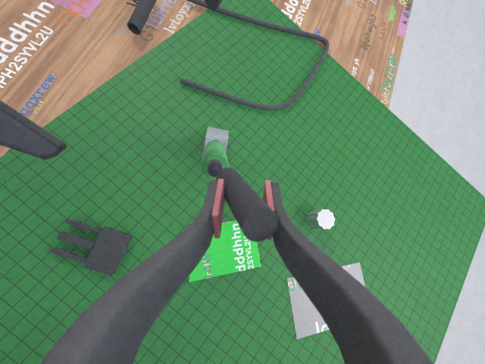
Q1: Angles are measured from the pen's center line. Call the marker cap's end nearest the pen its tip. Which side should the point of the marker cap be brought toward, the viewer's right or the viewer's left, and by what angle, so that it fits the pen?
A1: The viewer's right, 9°
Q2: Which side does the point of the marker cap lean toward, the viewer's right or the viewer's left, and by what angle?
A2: The viewer's left, 9°
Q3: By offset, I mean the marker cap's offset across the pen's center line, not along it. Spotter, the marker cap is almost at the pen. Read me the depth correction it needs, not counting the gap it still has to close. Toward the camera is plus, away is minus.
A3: +2.7 mm
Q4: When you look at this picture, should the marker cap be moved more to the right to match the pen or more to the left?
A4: left
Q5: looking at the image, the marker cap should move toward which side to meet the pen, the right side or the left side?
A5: the left side
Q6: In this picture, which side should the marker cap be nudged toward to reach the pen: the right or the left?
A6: It should be nudged toward the left.
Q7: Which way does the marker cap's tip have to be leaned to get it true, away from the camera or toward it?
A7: Away
